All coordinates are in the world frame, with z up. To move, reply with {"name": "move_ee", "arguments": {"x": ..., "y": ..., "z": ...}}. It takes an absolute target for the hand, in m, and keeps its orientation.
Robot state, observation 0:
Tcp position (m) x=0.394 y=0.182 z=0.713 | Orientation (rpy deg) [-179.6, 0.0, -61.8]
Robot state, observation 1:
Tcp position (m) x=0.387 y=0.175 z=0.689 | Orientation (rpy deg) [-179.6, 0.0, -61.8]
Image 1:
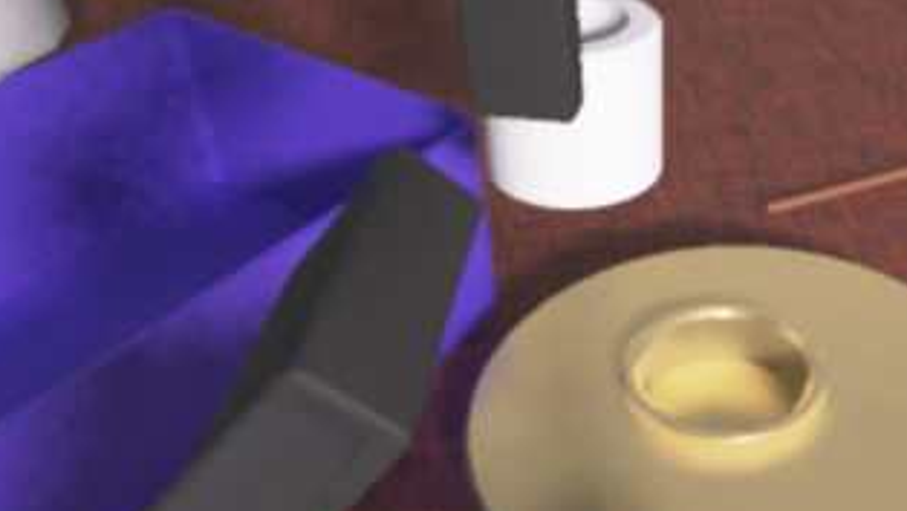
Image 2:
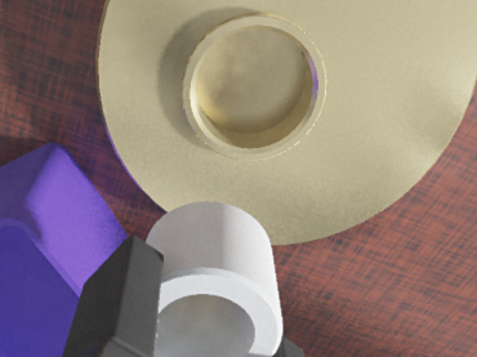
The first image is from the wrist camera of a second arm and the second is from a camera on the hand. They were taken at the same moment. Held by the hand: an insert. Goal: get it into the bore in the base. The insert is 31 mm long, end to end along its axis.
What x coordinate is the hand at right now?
0.387 m
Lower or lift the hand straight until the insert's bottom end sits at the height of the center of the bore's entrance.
{"name": "move_ee", "arguments": {"x": 0.387, "y": 0.175, "z": 0.633}}
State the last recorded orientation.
[-179.6, 0.0, -61.8]
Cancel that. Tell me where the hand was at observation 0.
x=0.394 y=0.182 z=0.713
